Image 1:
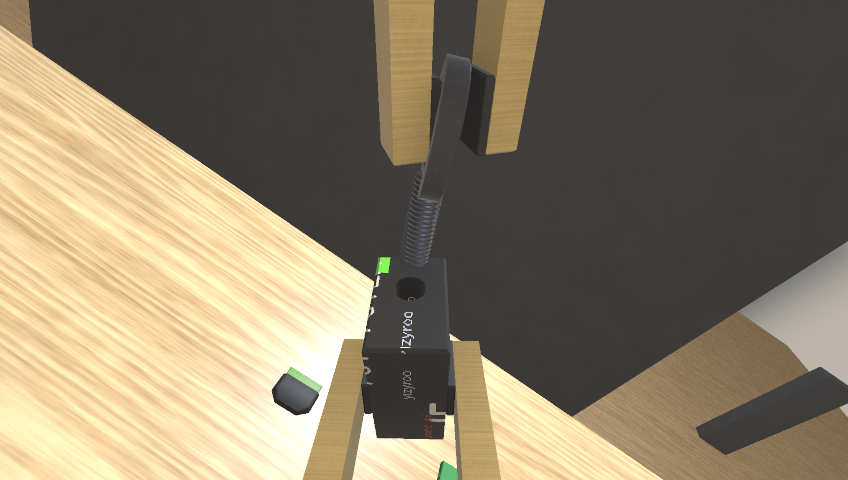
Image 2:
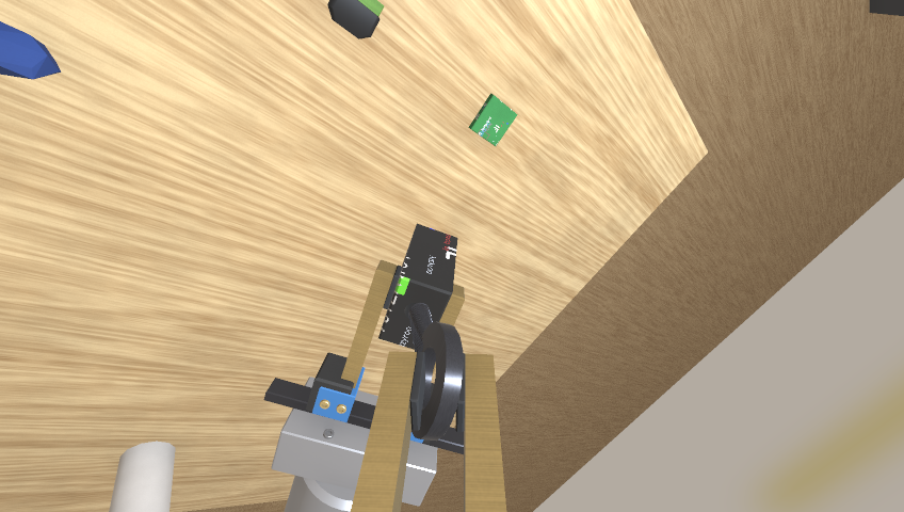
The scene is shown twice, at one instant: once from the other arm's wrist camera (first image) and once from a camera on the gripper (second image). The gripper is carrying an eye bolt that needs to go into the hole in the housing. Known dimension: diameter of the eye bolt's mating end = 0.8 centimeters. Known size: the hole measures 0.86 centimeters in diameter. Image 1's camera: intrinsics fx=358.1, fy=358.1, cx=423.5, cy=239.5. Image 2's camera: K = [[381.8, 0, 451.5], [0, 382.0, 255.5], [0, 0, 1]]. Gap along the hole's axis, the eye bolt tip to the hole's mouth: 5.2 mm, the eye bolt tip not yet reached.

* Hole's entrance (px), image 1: (410, 288)
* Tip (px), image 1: (412, 261)
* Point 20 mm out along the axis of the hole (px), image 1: (408, 227)
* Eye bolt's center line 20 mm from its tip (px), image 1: (428, 192)
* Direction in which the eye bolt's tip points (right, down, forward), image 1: [-0.20, 0.86, 0.46]
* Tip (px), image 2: (419, 311)
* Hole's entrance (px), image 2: (415, 312)
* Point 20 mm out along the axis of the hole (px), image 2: (407, 350)
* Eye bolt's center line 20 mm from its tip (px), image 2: (426, 346)
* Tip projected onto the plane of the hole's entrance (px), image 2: (421, 302)
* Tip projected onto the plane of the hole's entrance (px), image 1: (412, 275)

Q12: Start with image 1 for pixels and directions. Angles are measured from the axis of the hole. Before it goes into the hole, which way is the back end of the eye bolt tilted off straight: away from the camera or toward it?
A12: The back end is tilted 9° away from the camera.

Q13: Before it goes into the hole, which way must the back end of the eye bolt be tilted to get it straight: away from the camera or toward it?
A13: The back end must be tilted 9° toward the camera.

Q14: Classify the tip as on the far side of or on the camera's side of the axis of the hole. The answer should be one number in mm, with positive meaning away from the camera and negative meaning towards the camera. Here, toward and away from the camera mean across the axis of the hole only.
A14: 5.0

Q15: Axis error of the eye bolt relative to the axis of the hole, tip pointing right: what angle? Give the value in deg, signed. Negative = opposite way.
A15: -12

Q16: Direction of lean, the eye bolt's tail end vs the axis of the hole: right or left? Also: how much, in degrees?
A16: 12° right

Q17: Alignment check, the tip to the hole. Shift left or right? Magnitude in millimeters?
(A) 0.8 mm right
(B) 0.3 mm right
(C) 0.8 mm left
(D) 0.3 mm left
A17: C

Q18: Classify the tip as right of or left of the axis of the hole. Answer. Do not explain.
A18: Right
